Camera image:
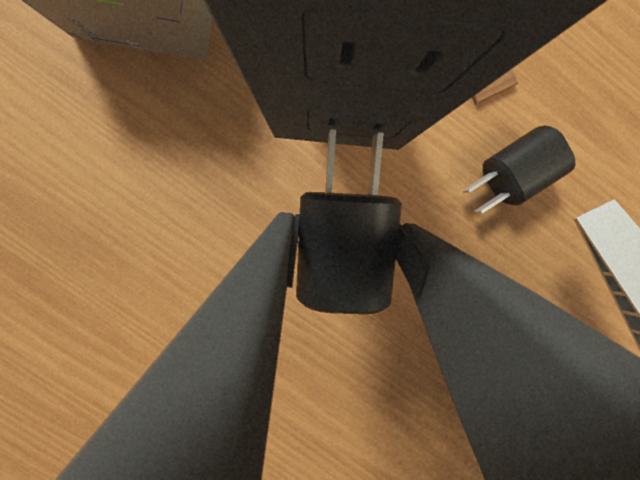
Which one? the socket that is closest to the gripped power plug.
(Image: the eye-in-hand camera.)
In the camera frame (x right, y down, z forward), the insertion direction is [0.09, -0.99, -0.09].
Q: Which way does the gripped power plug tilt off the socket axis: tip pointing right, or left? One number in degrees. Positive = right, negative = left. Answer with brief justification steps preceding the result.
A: Tip at (355, 131)
30 mm back along its center line: (347, 238)
If it were straight, that would be at (344, 240)
The difference has a component of 2.4 px right
At about 3.47 px/mm, that's 2.4 / 3.47 = 0.7 mm
Its back end leans asin(0.7 / 30) = 1° that way, so its tip points left
Final answer: -1
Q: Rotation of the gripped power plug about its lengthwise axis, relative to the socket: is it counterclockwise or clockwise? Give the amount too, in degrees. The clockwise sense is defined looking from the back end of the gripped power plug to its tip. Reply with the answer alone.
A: Clockwise, 1°
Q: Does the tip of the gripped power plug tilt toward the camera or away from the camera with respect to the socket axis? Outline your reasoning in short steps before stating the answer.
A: If it were straight, the gripped power plug would be seen about 75° from end-on
It's seen about 81° from end-on
Its back end leans 81 - 75 = 6° away from the camera, so its tip points toward the camera
Final answer: Toward
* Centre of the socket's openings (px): (355, 125)
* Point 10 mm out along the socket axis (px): (351, 162)
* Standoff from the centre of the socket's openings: 1.7 mm
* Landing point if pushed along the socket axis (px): (355, 125)
